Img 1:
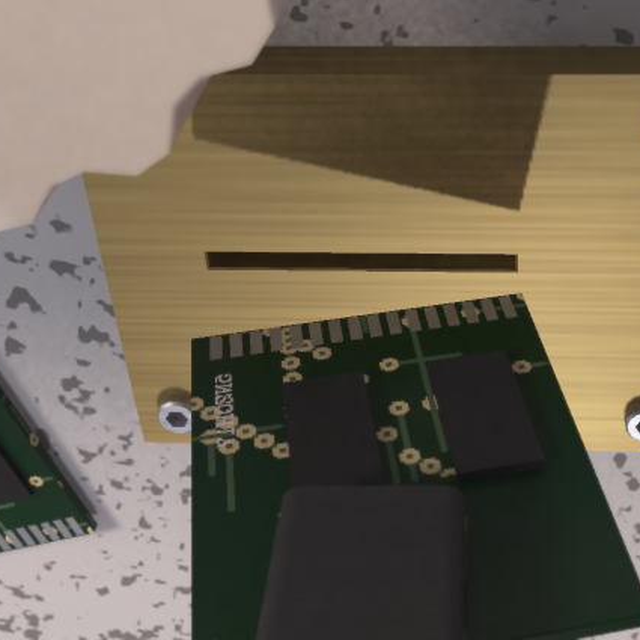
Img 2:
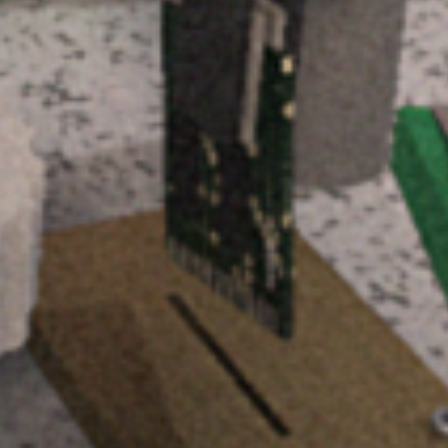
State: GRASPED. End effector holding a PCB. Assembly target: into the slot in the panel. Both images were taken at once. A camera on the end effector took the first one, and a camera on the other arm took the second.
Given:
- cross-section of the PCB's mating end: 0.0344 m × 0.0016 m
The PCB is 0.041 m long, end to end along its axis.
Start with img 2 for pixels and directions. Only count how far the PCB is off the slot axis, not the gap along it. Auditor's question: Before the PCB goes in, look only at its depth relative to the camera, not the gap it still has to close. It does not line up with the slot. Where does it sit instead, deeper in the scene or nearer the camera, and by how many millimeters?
Deeper in the scene, 1 mm

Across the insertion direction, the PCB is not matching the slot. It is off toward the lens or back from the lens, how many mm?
Back from the lens, 1 mm.

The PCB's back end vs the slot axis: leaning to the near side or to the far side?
far side

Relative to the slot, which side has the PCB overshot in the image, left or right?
Left

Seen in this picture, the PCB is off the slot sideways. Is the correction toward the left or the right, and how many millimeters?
Toward the right, 1 mm

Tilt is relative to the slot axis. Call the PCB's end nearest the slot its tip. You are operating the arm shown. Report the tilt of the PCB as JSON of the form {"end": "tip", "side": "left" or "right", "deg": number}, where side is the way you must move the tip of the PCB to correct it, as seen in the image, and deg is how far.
{"end": "tip", "side": "left", "deg": 7}
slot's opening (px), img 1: (360, 262)
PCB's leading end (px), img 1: (360, 320)
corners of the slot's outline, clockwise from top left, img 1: (206, 253), (515, 255), (515, 271), (208, 268)
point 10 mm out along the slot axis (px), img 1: (349, 316)
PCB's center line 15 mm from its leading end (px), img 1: (380, 419)
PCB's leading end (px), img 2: (225, 295)
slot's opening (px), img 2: (224, 360)
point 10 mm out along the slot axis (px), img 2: (231, 306)
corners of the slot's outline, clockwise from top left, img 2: (163, 294), (175, 291), (292, 433), (279, 436)
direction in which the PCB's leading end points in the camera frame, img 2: [0.04, 0.97, 0.24]
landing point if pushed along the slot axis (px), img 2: (218, 355)
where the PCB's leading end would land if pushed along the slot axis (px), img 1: (372, 260)
